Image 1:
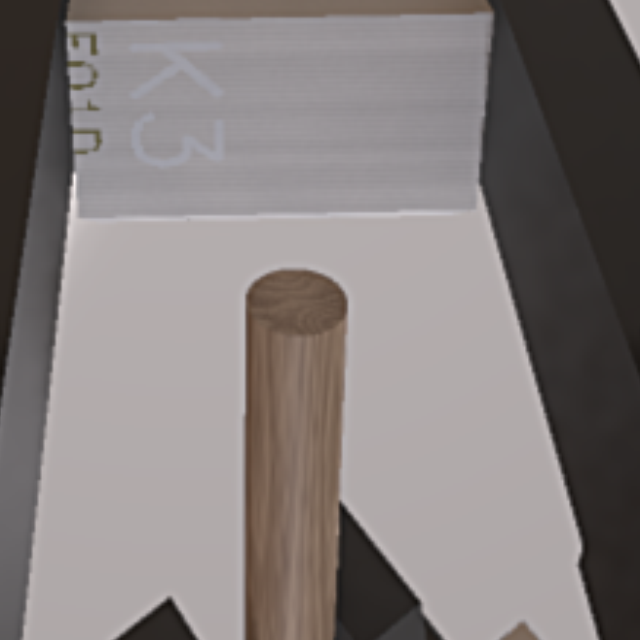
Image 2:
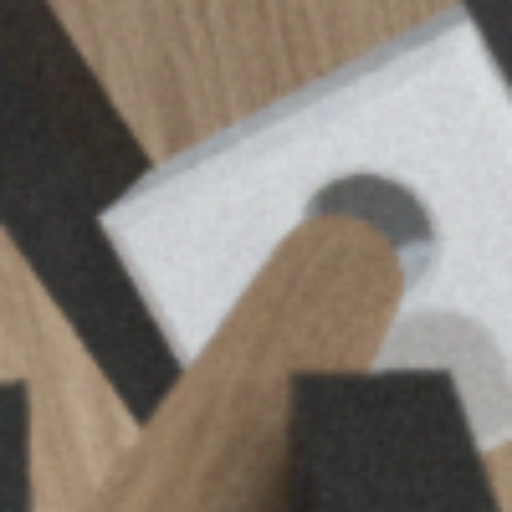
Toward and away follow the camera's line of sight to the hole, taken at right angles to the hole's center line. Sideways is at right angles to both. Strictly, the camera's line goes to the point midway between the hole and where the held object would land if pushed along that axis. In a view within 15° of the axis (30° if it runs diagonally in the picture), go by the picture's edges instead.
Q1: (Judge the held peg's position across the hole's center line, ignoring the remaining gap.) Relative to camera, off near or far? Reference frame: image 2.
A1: Near

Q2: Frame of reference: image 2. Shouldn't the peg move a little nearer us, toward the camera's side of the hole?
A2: No

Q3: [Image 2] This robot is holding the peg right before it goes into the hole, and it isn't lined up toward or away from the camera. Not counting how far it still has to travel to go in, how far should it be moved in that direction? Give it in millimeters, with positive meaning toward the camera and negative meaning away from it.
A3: -1 mm
